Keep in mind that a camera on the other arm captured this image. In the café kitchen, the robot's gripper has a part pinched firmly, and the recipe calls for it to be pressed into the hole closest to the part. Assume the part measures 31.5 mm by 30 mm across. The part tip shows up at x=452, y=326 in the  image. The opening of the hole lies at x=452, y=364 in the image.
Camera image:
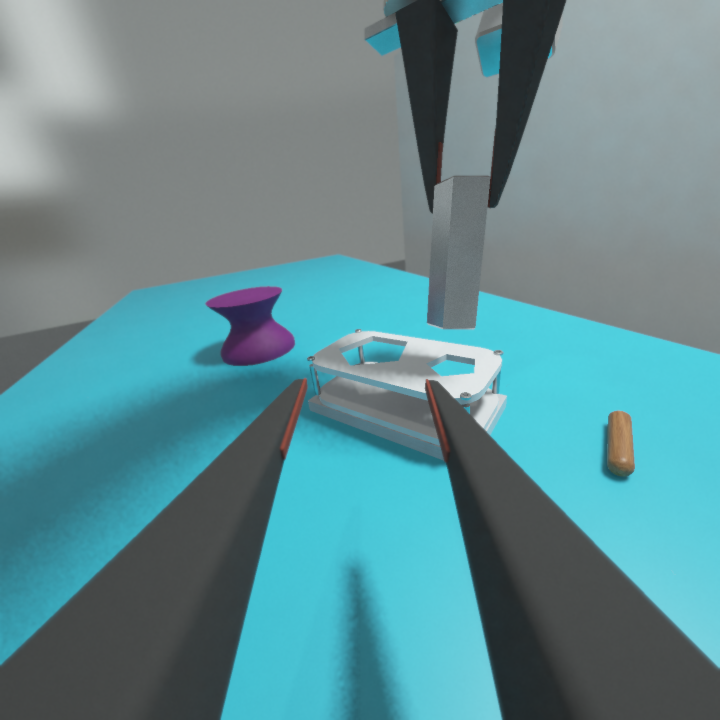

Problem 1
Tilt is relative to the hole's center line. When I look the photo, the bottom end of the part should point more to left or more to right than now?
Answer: right
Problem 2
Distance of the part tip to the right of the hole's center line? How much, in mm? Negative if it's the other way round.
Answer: 0.1
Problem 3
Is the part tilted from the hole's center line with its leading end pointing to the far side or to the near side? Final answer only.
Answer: Near side
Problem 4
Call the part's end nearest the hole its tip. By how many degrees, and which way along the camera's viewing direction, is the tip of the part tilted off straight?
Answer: 11.6° toward the camera
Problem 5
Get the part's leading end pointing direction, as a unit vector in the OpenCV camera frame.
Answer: [0.00, 0.96, 0.27]
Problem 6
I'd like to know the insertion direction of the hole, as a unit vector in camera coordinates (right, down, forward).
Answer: [0.12, 0.90, 0.43]
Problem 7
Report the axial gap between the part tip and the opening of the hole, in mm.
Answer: 27.4
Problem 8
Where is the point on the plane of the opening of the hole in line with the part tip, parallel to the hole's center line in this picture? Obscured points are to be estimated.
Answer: x=452, y=364
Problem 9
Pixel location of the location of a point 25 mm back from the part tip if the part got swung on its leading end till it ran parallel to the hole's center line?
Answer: x=453, y=287
